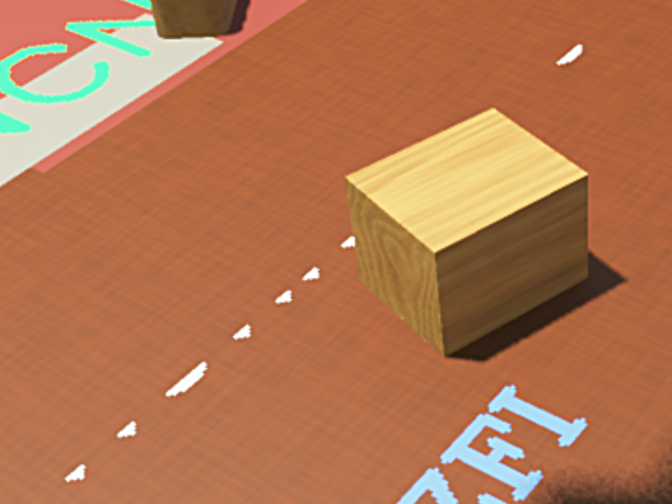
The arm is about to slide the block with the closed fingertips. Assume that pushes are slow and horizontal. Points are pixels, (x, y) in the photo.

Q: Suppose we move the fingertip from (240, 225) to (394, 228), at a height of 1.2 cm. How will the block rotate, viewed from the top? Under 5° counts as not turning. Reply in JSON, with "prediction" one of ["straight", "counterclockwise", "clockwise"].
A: {"prediction": "straight"}
